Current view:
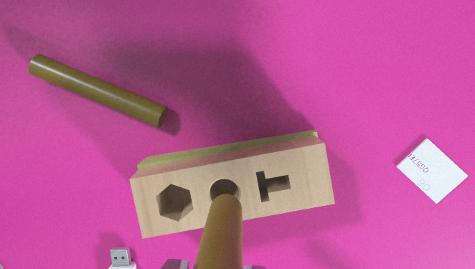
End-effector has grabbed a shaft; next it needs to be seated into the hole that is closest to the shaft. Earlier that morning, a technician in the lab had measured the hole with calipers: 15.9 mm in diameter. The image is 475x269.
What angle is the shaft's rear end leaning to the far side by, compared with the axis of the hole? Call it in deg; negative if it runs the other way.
-4
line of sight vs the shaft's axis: 17 degrees
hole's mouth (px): (224, 193)
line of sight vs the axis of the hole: 18 degrees
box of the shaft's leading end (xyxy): [210, 194, 242, 225]
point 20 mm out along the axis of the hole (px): (223, 206)
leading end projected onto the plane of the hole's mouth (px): (226, 190)
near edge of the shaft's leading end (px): (227, 194)
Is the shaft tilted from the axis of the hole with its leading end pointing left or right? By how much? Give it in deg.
2 degrees right
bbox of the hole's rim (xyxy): [209, 179, 239, 208]
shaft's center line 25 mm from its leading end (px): (223, 228)
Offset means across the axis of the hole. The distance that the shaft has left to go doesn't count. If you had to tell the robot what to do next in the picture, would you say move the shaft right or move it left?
I'd say move it left.
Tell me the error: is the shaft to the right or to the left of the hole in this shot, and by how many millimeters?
To the right, 1 millimeter
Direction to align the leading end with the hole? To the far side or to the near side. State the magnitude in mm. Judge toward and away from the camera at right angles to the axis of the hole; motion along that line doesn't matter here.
2 mm to the far side
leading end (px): (226, 209)
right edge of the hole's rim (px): (239, 194)
